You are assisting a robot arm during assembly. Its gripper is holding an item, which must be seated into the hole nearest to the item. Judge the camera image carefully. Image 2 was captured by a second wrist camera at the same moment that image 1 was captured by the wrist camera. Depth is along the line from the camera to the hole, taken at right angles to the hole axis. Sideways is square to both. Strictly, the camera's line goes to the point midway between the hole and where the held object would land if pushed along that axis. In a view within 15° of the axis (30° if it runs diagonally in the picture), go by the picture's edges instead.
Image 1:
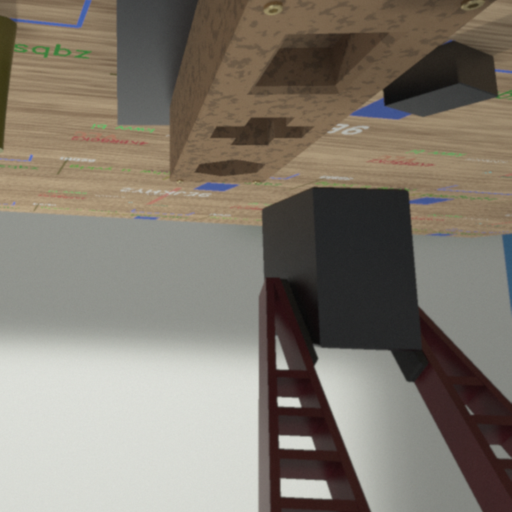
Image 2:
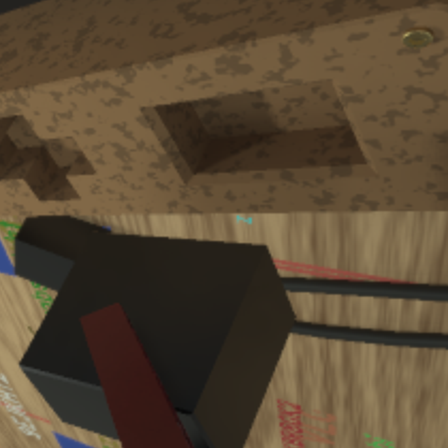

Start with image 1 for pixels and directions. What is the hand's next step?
Turn the item 4.9 deg counterclockwise, as seen from its back end. Move the item 1 mm left and 1 mm towards the camera. Then slide it straight in.
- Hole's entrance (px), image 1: x=315, y=67
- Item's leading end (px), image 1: x=326, y=199
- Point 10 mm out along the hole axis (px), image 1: x=317, y=101
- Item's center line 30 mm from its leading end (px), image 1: x=332, y=314
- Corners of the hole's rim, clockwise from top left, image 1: x=291, y=38, x=394, y=36, x=335, y=91, x=254, y=92
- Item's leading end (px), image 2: x=188, y=269
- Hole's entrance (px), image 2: x=250, y=139
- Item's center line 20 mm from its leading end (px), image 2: x=151, y=347
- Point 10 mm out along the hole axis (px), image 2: x=235, y=171
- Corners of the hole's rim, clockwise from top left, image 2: x=150, y=112, x=328, y=87, x=364, y=170, x=190, y=180
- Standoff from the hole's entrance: 37 mm
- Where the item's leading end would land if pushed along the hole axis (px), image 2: x=248, y=143
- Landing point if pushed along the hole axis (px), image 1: x=318, y=69
